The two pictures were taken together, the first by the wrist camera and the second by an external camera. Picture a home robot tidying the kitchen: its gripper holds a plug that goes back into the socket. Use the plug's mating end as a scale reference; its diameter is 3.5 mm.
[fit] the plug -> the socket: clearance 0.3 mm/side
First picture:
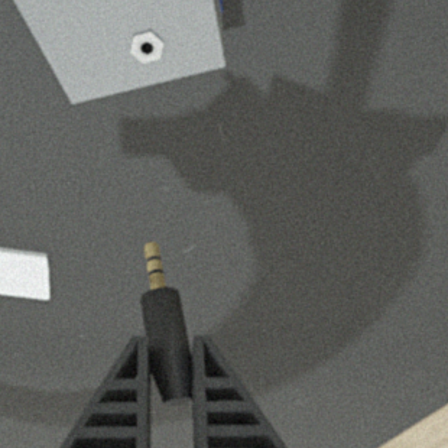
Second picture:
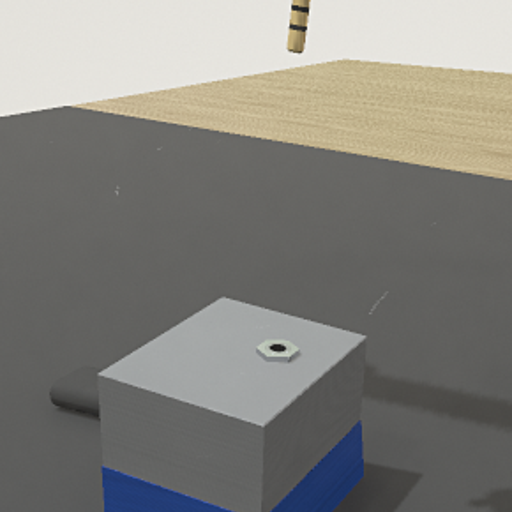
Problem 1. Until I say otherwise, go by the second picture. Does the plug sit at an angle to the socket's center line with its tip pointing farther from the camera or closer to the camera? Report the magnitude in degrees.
closer, 6.7 deg
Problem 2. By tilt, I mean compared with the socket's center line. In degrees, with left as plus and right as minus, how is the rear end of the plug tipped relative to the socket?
-5.1°
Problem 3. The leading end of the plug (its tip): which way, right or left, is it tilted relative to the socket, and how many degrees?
Left, 5.1°
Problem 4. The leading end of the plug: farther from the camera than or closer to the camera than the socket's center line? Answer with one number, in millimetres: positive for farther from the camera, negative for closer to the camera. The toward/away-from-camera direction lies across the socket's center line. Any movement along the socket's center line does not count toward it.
+1
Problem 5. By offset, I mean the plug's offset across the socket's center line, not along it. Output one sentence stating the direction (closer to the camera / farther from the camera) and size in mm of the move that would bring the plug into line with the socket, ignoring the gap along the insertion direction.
Move it 1 mm closer to the camera.
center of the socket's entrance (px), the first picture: [146, 48]
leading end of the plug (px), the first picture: [151, 244]
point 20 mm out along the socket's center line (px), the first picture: [146, 100]
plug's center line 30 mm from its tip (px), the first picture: [171, 362]
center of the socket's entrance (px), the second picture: [277, 348]
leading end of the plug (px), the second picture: [294, 52]
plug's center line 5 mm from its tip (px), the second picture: [298, 26]
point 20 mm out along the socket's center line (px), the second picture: [281, 267]
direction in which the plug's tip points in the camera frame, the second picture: [-0.17, 0.91, 0.38]
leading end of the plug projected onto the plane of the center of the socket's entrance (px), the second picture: [282, 346]
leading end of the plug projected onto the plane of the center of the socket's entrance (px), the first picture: [151, 48]
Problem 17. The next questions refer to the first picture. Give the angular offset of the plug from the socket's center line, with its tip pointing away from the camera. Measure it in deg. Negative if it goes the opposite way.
+1.2
